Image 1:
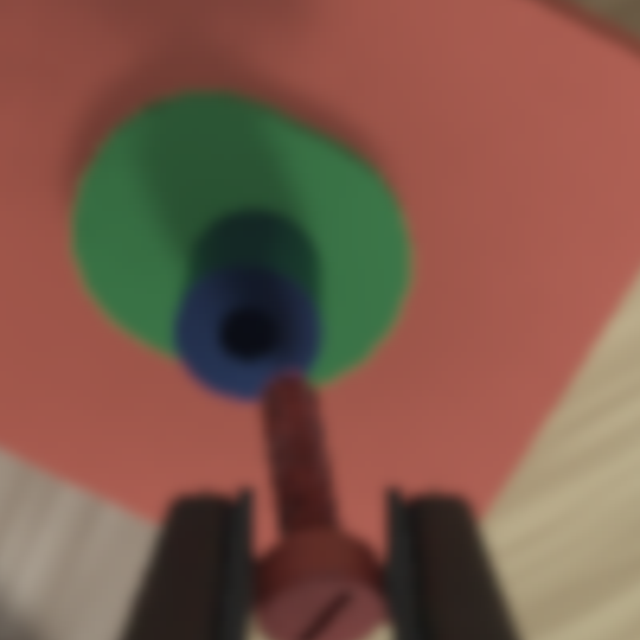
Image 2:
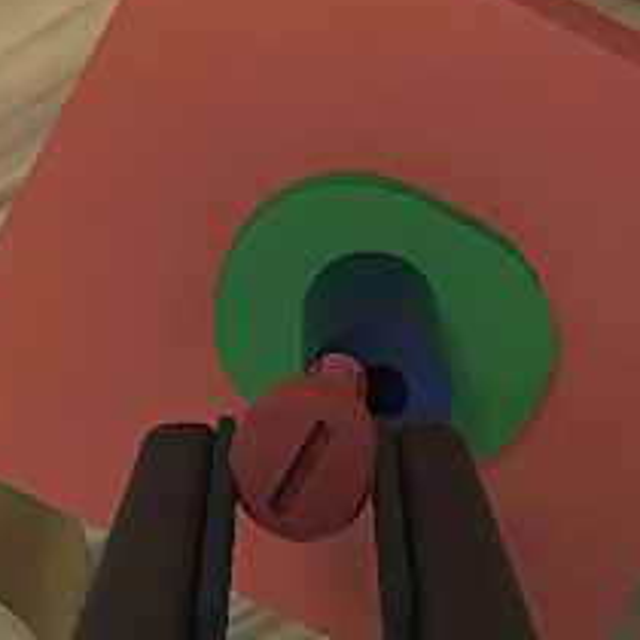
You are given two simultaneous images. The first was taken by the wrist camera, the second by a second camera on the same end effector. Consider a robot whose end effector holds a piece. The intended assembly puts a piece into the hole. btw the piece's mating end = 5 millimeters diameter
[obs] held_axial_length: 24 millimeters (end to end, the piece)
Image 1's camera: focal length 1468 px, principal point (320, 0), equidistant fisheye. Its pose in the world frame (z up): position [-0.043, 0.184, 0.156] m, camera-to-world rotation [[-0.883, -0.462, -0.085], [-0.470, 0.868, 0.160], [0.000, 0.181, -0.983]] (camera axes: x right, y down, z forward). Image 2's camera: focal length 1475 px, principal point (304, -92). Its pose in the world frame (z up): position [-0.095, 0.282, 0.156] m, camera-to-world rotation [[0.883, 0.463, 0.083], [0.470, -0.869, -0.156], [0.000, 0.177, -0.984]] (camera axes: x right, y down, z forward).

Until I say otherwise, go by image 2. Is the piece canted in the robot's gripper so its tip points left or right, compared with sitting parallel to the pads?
right
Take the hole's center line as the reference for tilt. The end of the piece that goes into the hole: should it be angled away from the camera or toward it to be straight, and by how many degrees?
Toward the camera, 16°
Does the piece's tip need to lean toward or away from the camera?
It needs to lean toward the camera.
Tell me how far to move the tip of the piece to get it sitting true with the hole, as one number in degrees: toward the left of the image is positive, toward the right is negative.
6°
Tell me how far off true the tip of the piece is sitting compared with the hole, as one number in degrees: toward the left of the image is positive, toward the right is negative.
-6°
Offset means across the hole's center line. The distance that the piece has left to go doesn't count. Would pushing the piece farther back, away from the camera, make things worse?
No
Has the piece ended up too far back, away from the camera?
No
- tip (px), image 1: (288, 395)
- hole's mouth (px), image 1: (247, 335)
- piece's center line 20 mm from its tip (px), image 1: (316, 576)
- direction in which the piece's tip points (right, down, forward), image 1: [-0.12, -0.44, 0.89]
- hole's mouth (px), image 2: (377, 394)
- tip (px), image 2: (337, 383)
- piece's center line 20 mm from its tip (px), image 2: (308, 450)
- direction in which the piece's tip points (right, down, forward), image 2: [0.12, 0.10, 0.99]
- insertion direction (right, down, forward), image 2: [0.00, -0.18, 0.98]
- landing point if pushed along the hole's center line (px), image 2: (335, 356)
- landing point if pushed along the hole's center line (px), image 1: (289, 371)
